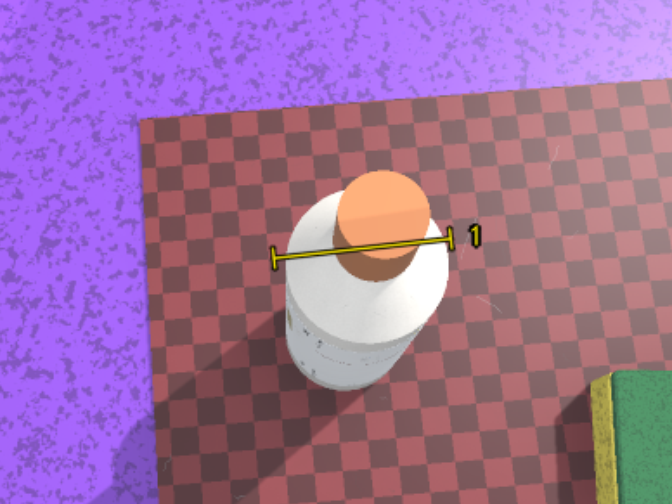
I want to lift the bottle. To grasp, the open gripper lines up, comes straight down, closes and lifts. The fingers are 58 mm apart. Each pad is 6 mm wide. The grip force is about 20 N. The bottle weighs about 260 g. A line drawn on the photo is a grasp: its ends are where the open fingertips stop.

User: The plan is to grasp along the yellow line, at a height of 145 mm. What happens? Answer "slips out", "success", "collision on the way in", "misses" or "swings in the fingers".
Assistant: success
